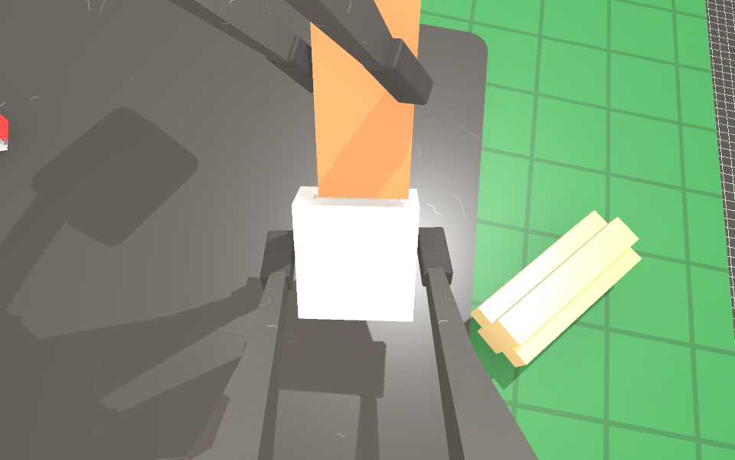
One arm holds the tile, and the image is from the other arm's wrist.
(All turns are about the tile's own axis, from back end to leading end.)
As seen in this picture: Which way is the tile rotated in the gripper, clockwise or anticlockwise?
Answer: anticlockwise

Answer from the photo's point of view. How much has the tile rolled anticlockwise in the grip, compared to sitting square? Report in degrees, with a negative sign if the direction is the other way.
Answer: +31

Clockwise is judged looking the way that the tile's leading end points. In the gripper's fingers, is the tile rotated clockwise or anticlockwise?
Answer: anticlockwise
